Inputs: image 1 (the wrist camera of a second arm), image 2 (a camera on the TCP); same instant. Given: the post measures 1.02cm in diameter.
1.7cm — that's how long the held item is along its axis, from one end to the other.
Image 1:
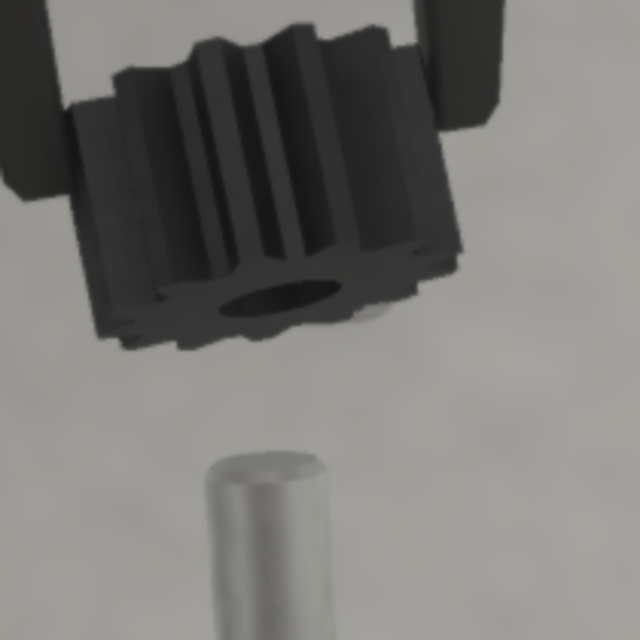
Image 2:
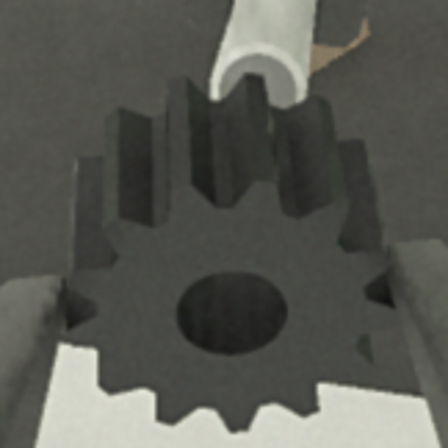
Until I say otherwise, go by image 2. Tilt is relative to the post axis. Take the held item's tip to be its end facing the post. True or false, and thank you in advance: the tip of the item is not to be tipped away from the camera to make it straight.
False
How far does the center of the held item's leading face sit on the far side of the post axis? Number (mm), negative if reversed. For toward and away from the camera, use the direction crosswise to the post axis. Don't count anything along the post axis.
8.3
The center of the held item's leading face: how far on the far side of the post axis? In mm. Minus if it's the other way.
8.3
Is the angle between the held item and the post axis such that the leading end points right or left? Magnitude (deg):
left, 10°
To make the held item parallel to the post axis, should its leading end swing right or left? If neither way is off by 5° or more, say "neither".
right
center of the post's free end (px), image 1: (265, 460)
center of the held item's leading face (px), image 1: (280, 299)
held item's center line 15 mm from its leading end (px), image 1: (244, 125)
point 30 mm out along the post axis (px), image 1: (241, 74)
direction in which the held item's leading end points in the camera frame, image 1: [0.20, 0.98, -0.05]
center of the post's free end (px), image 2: (257, 91)
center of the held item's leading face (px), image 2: (223, 199)
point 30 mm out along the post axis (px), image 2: (238, 183)
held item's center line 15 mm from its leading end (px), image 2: (230, 298)
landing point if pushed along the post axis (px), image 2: (232, 162)
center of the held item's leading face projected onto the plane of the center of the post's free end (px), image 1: (288, 442)
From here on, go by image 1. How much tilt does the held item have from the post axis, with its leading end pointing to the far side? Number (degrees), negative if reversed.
-18
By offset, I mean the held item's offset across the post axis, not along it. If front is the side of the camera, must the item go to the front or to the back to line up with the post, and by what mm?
To the front, 8.1 mm.
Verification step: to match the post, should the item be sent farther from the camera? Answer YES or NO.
NO
